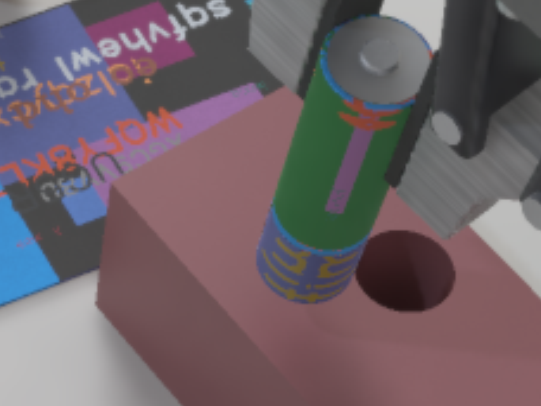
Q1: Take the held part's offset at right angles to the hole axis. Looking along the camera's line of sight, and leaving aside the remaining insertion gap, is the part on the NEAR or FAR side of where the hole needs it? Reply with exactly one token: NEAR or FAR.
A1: NEAR

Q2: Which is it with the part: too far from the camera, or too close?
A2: Too close to the camera, 9.9 mm.

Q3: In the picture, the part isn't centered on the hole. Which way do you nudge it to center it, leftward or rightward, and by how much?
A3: Rightward, 14.2 mm

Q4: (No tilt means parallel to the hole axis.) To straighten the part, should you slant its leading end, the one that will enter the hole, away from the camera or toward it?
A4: toward

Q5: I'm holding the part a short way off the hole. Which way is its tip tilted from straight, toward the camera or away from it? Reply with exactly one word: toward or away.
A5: away

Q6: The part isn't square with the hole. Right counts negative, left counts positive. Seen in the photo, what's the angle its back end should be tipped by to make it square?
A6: 3°
